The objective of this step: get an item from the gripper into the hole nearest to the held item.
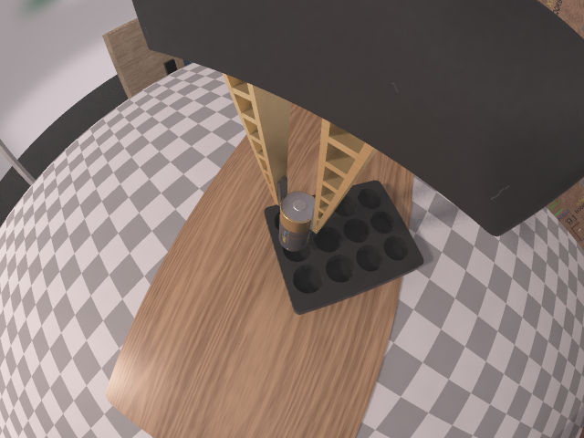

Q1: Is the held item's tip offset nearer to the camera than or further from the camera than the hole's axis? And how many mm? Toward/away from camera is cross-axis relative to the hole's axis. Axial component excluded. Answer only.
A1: 3 mm further

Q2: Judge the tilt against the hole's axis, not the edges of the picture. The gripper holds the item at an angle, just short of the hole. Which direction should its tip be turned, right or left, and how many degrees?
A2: Right, 4 degrees

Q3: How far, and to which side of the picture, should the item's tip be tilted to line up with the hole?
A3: 4° to the right

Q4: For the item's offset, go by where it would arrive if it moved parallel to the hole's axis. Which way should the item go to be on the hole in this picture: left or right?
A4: right

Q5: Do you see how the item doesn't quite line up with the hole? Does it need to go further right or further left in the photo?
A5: It needs to go further right.

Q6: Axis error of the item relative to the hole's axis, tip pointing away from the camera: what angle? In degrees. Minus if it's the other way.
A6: 0

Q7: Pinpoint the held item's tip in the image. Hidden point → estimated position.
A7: [294, 237]

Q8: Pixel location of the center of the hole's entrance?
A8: [297, 248]

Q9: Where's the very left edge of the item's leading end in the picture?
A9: [278, 236]

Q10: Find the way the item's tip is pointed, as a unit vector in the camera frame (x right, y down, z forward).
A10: [-0.09, 0.50, 0.86]

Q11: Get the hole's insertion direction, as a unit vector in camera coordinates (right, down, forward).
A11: [-0.01, 0.51, 0.86]

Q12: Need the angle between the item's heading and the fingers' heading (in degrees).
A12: 6

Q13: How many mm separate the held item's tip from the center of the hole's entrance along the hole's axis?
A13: 17 mm

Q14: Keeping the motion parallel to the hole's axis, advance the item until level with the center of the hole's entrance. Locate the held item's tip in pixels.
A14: [294, 245]

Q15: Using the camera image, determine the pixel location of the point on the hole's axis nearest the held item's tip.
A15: [297, 240]
